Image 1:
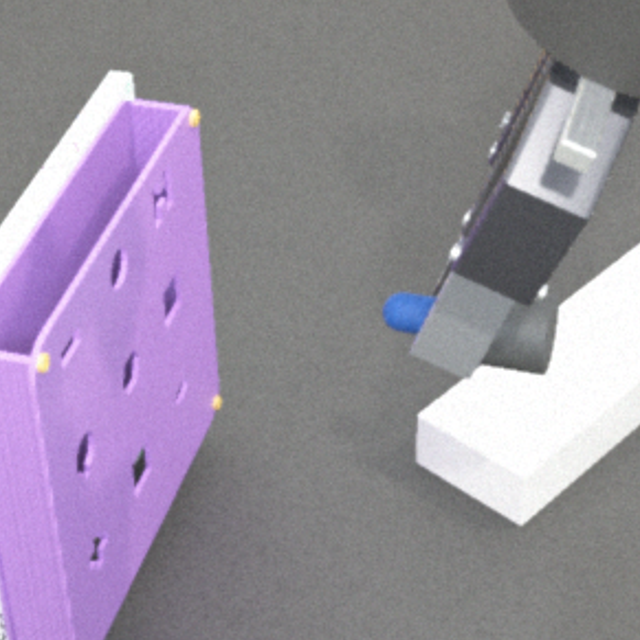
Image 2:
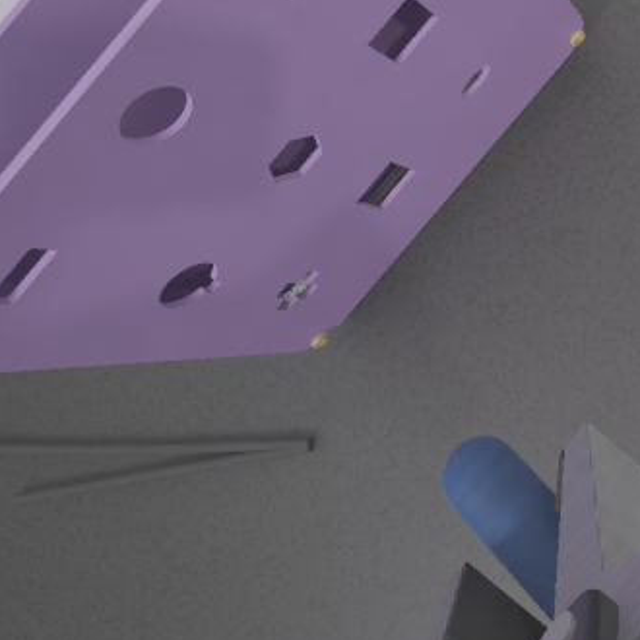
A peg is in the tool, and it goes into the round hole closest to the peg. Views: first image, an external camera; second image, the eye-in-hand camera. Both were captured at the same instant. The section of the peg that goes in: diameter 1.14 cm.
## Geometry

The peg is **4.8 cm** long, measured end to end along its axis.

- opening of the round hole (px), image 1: (119, 268)
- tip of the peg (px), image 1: (383, 309)
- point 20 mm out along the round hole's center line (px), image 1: (182, 278)
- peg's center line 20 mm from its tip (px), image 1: (452, 320)
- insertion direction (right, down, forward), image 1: [-0.95, -0.15, 0.28]
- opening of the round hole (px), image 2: (156, 115)
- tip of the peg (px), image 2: (456, 448)
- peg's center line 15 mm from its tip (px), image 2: (527, 526)
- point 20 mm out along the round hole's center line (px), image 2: (220, 186)
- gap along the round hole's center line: 80.7 mm
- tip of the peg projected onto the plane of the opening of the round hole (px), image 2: (154, 113)
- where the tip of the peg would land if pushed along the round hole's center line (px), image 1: (119, 265)

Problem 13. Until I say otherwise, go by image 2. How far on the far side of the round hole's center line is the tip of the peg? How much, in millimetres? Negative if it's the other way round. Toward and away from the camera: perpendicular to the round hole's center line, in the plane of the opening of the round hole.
-0.8
